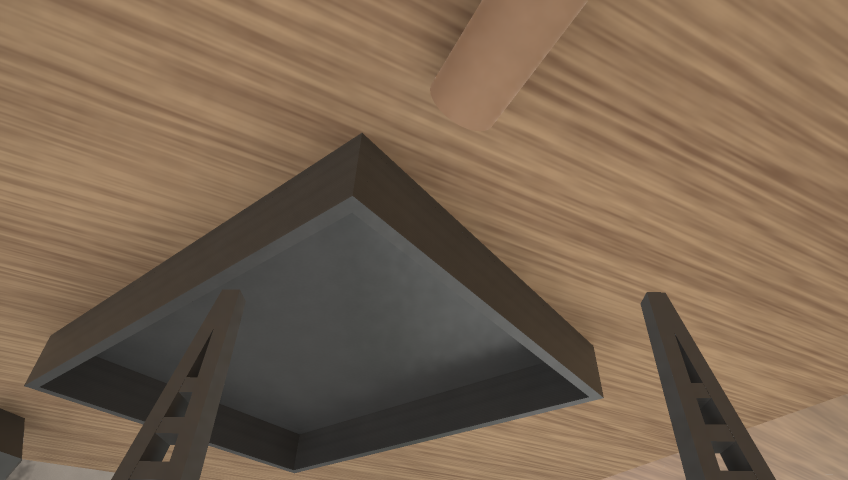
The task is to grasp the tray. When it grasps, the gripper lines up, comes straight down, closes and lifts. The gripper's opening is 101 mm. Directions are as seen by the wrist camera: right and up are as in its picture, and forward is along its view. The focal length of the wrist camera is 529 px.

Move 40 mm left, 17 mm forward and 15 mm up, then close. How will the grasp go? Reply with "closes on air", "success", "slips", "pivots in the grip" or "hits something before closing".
slips

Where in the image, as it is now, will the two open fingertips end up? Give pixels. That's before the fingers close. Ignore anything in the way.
[124, 236] and [477, 237]

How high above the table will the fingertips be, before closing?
10 mm
